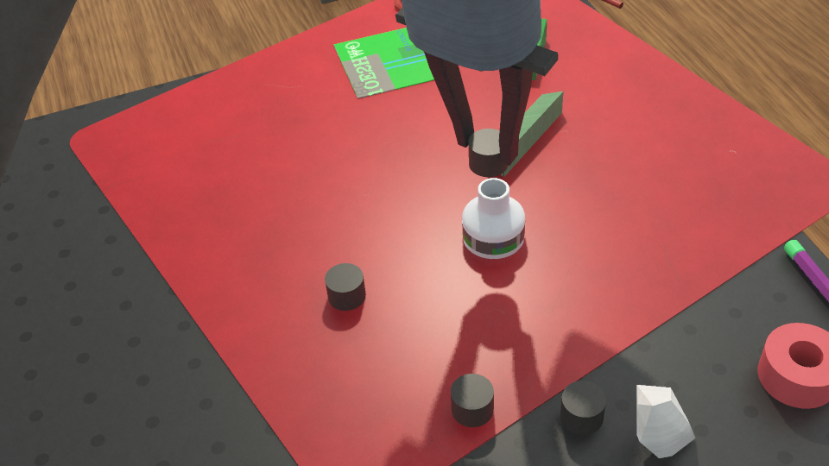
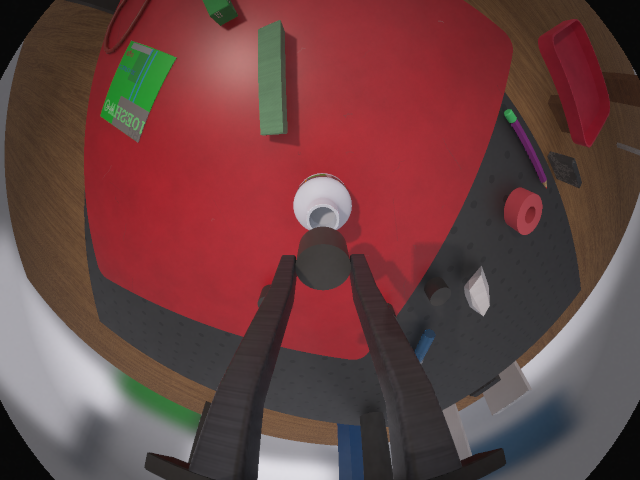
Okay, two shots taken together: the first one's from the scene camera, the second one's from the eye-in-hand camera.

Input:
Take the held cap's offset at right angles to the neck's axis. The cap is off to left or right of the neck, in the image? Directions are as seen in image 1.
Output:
Left

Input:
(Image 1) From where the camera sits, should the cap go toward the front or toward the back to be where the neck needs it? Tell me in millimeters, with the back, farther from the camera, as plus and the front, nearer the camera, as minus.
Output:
+4.2 mm

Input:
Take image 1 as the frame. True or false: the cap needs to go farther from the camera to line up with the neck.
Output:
True
